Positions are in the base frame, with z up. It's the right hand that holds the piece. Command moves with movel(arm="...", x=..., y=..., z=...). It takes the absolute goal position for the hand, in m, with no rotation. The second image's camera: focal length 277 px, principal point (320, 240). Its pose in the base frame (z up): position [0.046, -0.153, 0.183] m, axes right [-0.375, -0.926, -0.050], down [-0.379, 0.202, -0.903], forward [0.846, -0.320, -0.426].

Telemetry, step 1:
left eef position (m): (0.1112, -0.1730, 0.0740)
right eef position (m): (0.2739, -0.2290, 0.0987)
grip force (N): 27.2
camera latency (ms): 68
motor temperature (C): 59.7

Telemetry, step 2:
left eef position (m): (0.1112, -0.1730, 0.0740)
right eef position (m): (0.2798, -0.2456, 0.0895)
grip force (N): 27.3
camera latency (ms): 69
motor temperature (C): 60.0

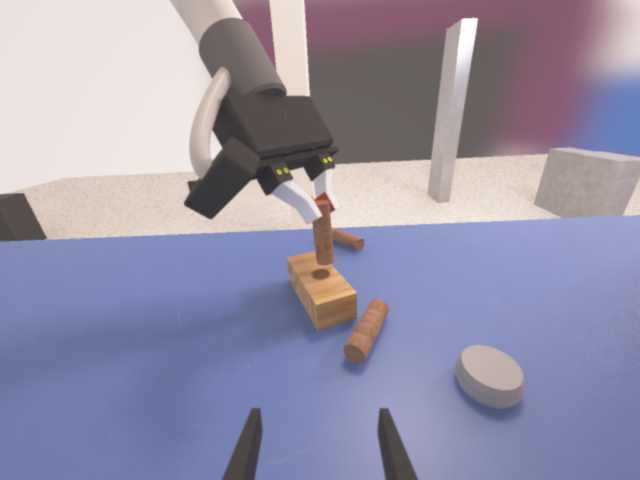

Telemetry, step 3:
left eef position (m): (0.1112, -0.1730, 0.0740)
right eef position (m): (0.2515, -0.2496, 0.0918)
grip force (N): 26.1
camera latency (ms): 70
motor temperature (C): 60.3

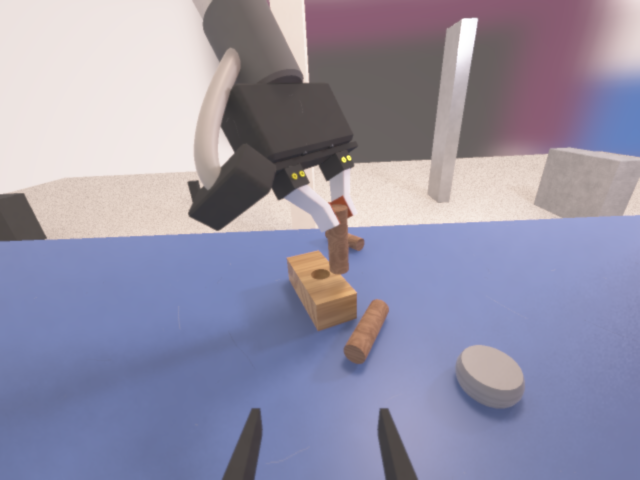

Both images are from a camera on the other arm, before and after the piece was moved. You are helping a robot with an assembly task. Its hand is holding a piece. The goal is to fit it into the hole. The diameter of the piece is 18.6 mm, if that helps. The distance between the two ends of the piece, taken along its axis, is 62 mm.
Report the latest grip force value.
26.1 N
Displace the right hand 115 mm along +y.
movel(arm="right", x=0.2515, y=-0.1346, z=0.0918)
